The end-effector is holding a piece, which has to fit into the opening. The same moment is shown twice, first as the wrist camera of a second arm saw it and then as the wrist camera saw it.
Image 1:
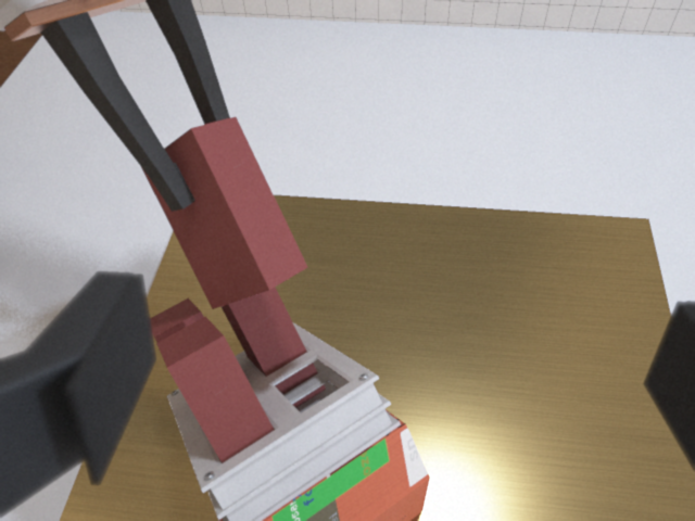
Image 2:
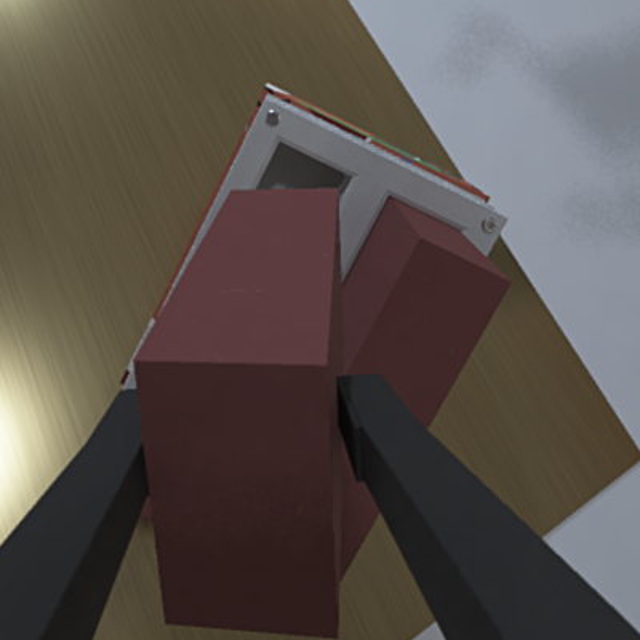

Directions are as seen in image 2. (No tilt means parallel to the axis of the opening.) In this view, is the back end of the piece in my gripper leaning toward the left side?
Yes

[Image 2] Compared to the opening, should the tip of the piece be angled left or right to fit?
Left.

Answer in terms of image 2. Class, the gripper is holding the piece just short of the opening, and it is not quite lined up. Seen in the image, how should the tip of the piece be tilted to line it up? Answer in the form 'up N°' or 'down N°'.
down 7°

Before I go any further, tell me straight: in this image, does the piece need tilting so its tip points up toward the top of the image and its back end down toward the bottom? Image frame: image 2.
No

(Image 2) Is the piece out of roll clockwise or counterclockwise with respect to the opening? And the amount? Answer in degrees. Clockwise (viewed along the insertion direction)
Counterclockwise, 29°

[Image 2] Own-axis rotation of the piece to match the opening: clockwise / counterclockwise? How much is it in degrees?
Clockwise, 29°
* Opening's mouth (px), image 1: (308, 381)
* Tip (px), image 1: (259, 288)
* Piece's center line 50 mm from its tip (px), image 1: (217, 202)
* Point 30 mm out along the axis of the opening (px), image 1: (285, 336)
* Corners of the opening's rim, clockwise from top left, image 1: (272, 383), (315, 356), (349, 380), (300, 411)
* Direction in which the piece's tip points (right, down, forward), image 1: [0.42, 0.90, 0.11]
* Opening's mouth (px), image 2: (285, 220)
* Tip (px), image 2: (288, 274)
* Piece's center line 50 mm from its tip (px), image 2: (266, 378)
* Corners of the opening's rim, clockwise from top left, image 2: (279, 141), (352, 177), (290, 297), (218, 262)
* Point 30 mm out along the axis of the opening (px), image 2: (285, 242)
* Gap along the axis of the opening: 60.2 mm
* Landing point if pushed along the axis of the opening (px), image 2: (287, 221)
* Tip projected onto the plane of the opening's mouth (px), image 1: (306, 382)

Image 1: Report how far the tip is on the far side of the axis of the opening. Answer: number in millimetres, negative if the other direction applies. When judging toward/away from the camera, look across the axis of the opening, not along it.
-0.1
